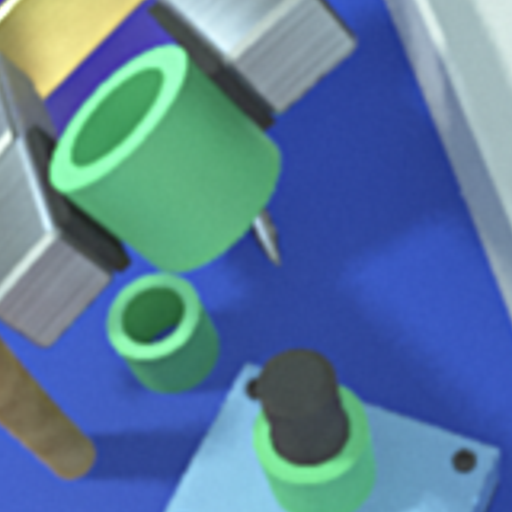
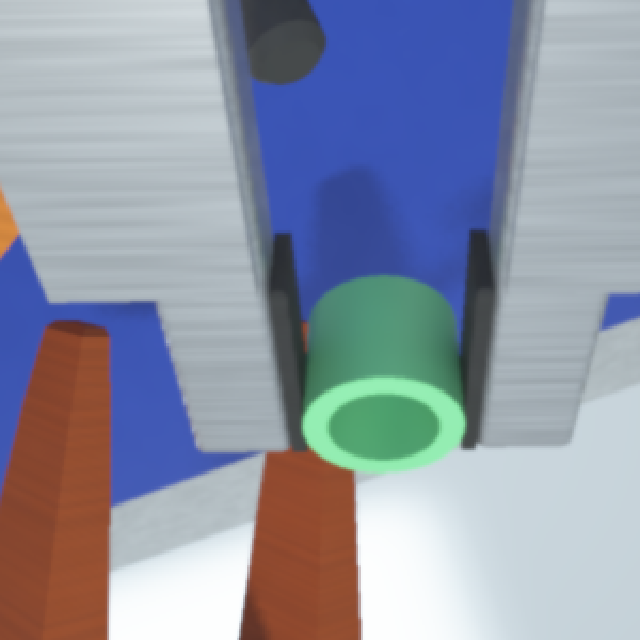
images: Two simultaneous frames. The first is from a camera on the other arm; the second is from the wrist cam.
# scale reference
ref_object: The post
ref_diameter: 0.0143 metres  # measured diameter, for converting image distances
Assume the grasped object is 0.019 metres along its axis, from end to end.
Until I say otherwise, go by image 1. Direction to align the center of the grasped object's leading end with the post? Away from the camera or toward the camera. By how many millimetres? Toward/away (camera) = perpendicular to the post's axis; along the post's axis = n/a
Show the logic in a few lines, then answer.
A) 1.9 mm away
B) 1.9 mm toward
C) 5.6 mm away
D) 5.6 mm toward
Image 1: leading end at (213,204), post at (294,376)
Image 2: leading end at (382,327), post at (291,62)
Let g be the gap along the axis, d the offset away from image 1's camera, and s the offset to the right in image 1
s ≈ -4.1 mm
In image 1 it looks 24.8 mm out along the axis: 0.54 g + 0.84 d + 0.02 s = 24.8
In image 2 it looks 39.0 mm out along the axis: 0.8 g - 0.53 d + 0.29 s = 39.0
Solving: g = 49.0 mm, d = -1.9 mm
Answer: A
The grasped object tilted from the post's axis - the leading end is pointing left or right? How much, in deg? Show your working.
Leading end at (213,204)
10 mm back along its center line: (163,158)
If it were straight, that would be at (197,151)
The difference has a component of 35.7 px left
At about 8.12 px/mm, that's 35.7 / 8.12 = 4.4 mm
Its back end leans asin(4.4 / 10) = 26° that way, so its leading end points right
Answer: 26° right
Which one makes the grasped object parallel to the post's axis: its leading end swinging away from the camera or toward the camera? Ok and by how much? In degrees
14° away
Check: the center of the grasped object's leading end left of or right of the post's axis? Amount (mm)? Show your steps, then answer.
Leading end at (213,204), post at (294,376)
Gap along the axis ≈ 49.3 mm
Pushed straight on, it lands at (274,393)
Its miss has a component of 24.2 px left
Scale that way ≈ 5.85 px/mm
Offset = 24.2 / 5.85 = 4.1 mm
Answer: 4.1 mm left
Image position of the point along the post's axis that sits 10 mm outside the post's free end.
(285,344)
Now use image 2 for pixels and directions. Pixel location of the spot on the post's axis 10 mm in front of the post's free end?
(313,109)
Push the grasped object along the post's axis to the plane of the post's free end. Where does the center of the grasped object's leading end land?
(265,74)
